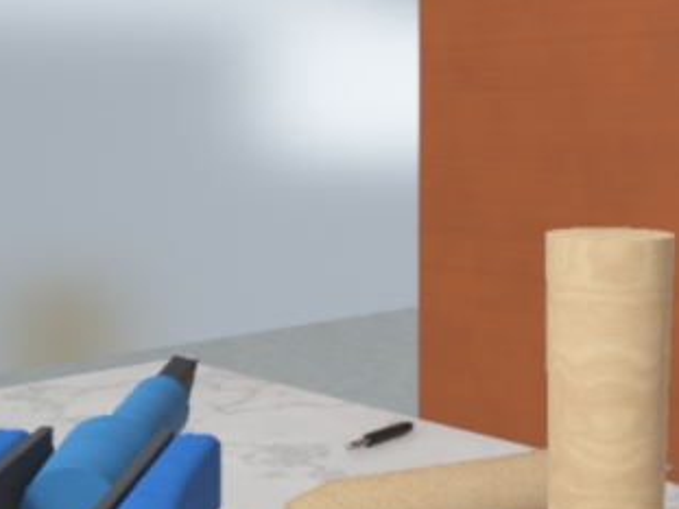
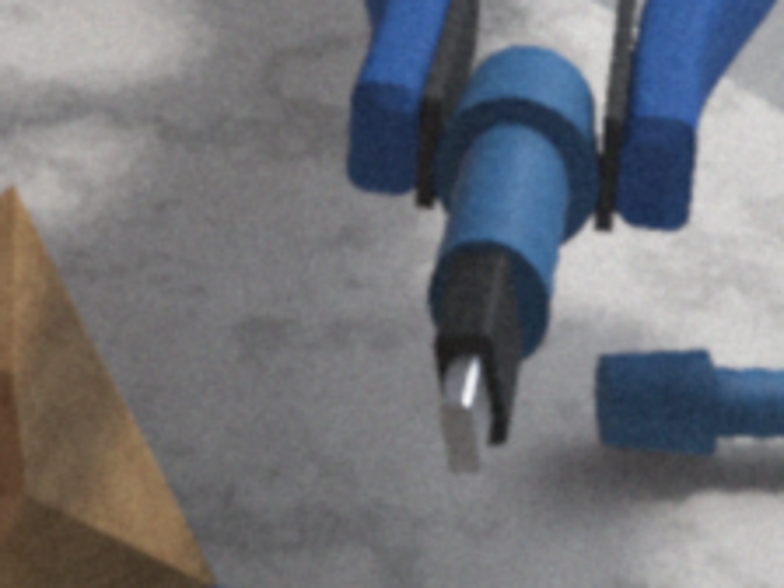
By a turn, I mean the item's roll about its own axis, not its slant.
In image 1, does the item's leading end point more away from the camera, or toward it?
away
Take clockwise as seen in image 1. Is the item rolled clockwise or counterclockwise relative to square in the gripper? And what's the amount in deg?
13 degrees clockwise
